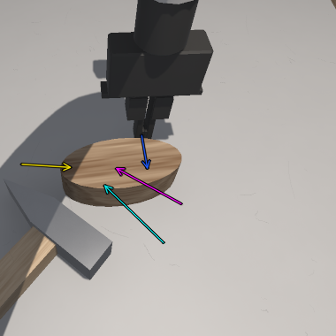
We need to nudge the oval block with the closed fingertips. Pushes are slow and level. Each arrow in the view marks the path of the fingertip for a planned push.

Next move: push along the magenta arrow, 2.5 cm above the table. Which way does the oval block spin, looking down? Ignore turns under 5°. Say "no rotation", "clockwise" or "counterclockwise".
no rotation

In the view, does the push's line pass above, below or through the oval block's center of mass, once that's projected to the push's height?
Through it

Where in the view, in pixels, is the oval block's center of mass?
(120, 172)

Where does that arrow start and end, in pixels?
From (181, 203) to (116, 168)
